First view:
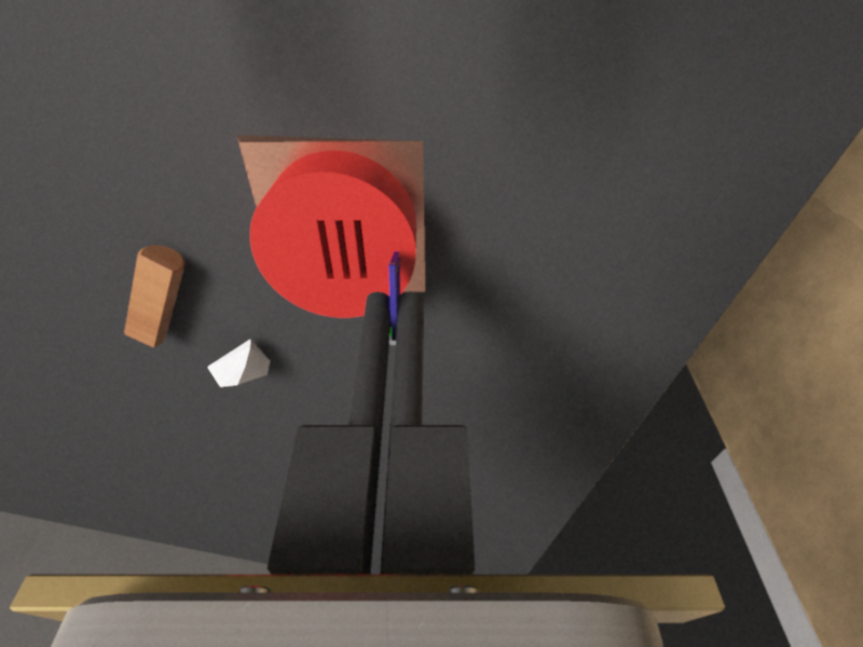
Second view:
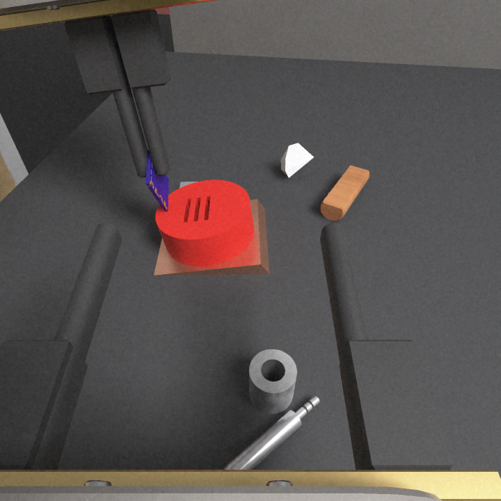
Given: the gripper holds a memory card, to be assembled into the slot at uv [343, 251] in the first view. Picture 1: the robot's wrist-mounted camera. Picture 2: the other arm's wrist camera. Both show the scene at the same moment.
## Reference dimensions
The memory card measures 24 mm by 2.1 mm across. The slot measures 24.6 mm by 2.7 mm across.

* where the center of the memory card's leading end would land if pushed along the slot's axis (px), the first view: (398, 276)
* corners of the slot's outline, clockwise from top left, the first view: (335, 220), (342, 220), (351, 279), (344, 279)
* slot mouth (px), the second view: (197, 208)
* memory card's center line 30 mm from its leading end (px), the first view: (393, 302)

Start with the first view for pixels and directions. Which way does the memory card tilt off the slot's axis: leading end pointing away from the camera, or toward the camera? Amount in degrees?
away, 21.6 deg

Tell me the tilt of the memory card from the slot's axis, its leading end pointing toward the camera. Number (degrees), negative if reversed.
-21.6
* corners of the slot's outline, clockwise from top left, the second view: (196, 197), (200, 196), (197, 220), (193, 221)
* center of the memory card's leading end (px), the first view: (397, 283)

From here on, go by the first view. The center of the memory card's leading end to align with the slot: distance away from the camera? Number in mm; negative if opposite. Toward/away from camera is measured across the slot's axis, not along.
-6.0
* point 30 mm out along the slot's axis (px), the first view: (329, 298)

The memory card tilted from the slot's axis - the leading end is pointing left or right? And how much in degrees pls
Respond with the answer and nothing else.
right, 4.0 deg
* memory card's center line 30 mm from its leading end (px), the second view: (149, 167)
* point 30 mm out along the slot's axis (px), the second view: (185, 167)
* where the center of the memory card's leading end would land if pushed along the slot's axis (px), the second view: (169, 201)
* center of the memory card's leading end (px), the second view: (167, 195)
